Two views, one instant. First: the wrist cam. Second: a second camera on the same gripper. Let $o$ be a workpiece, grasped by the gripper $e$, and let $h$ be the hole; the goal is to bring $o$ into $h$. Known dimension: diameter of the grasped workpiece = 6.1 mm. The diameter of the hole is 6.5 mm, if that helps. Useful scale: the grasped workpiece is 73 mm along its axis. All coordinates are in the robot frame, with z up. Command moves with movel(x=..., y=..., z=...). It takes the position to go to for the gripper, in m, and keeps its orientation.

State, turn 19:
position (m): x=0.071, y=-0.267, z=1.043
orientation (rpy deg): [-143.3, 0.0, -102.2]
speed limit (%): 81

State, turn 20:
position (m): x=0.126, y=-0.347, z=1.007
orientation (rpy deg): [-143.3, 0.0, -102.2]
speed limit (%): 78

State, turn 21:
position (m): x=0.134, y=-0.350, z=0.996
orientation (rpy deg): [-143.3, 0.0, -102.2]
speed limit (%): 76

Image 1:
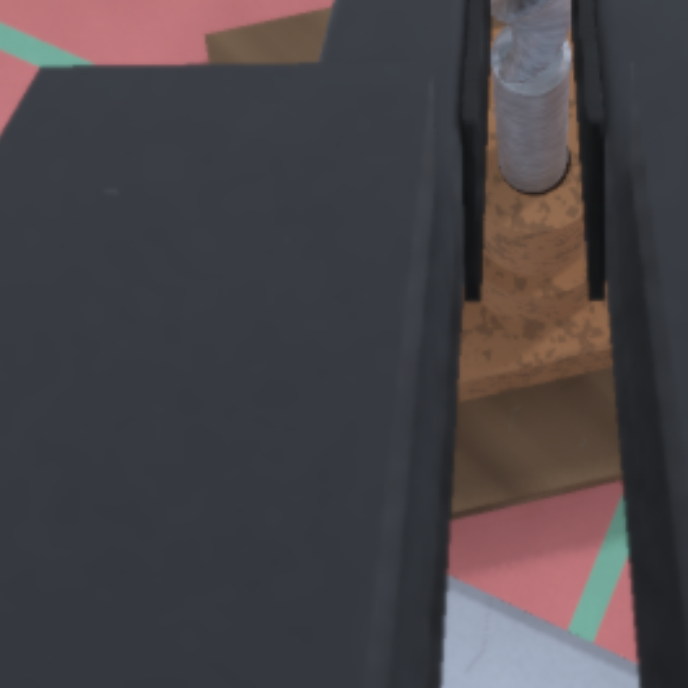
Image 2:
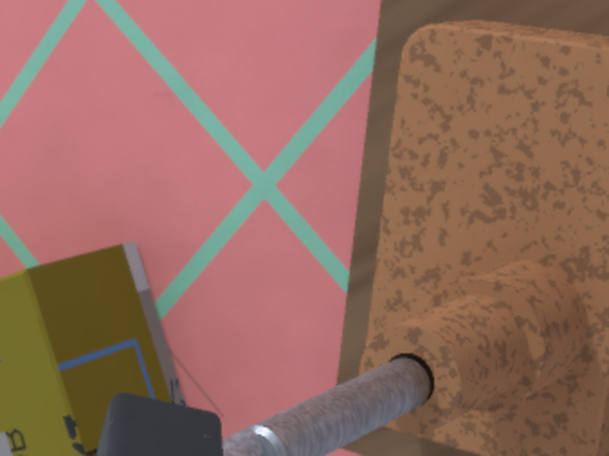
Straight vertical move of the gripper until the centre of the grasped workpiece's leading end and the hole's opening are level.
movel(x=0.134, y=-0.350, z=0.996)

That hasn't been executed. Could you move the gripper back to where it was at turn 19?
movel(x=0.071, y=-0.267, z=1.043)
